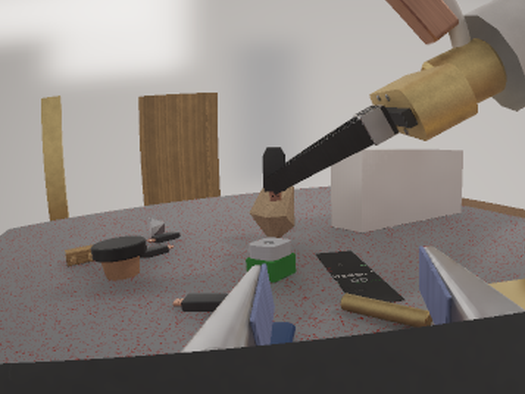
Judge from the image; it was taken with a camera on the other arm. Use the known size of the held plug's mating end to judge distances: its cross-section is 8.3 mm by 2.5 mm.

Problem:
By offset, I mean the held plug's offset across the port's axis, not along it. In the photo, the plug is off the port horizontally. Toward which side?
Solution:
The right side

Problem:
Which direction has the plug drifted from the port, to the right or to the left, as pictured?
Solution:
It has drifted to the right.

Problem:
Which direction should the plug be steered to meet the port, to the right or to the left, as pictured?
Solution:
It should be steered to the left.
